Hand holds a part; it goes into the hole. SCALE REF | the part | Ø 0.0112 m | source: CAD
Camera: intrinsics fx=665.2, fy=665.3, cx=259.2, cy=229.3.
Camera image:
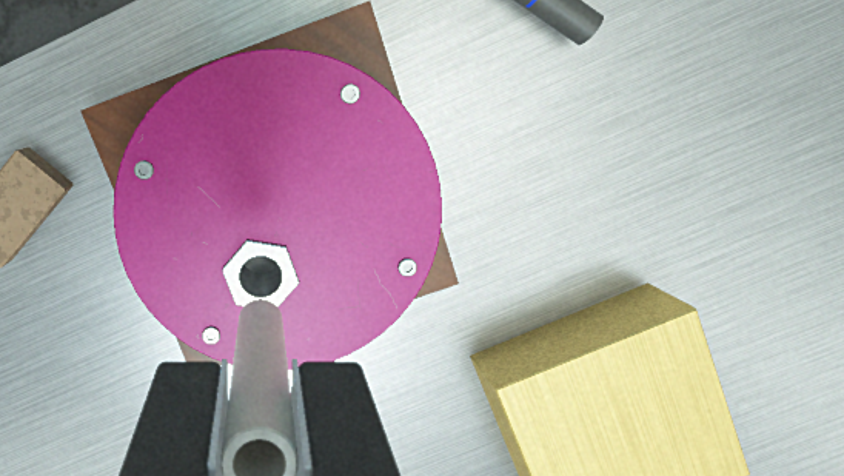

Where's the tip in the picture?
[260, 320]
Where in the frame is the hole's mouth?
[260, 276]
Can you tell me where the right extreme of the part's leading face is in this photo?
[282, 320]
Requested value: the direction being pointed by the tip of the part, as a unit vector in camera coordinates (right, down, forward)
[0.00, -0.14, 0.99]
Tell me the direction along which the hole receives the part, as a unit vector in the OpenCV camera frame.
[0.00, -0.22, 0.98]
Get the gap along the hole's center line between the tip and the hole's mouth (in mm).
45
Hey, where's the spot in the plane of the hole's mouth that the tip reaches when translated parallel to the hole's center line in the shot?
[260, 270]
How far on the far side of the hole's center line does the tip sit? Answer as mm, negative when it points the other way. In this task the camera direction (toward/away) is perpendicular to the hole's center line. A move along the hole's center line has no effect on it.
-2
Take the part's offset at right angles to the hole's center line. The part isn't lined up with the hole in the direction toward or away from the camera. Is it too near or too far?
Too near
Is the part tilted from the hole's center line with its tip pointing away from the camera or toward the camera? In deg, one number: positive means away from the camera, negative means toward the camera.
5
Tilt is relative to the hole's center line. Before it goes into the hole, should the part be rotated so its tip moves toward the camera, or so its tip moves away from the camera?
It should be rotated so its tip moves toward the camera.
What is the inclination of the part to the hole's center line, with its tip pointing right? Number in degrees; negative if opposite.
0
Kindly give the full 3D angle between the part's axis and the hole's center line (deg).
5
